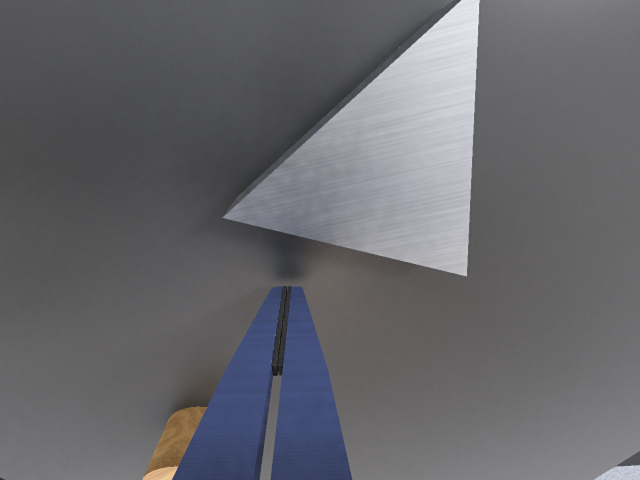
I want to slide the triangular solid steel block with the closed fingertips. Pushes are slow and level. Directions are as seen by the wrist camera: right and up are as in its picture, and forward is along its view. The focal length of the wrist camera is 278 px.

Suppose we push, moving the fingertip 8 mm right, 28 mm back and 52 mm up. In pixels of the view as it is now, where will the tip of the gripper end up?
(304, 121)

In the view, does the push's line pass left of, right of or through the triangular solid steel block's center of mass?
Left of it

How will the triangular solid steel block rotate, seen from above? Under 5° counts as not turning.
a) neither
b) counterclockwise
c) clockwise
c

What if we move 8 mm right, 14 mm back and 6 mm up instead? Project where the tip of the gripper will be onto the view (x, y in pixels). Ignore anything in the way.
(306, 279)
